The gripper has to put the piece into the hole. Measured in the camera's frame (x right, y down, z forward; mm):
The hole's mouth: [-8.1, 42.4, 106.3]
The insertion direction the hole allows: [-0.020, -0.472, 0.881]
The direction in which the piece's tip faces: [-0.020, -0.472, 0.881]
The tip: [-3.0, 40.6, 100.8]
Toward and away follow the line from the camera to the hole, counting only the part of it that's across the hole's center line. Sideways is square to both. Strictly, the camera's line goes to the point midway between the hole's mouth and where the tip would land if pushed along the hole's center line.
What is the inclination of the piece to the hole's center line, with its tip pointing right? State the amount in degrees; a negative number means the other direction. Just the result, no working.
0
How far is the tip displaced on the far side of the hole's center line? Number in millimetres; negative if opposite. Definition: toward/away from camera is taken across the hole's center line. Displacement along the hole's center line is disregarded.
-4.4
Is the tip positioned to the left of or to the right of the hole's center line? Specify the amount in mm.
right, 4.7 mm
